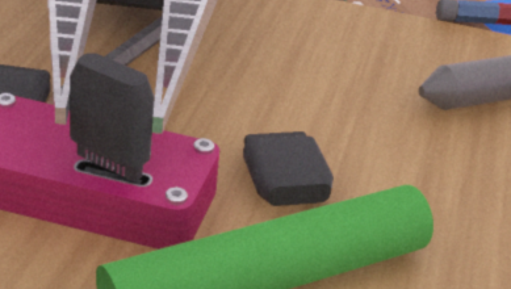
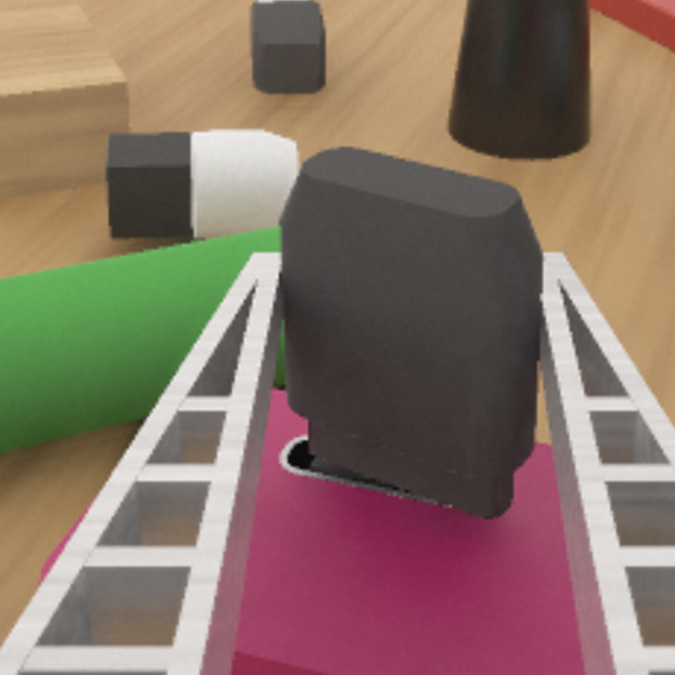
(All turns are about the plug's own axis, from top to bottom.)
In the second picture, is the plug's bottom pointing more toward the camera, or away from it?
Away

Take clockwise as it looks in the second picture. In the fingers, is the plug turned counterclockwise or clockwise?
Clockwise

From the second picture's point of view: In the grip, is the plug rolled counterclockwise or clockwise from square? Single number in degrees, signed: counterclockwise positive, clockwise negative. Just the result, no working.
-30
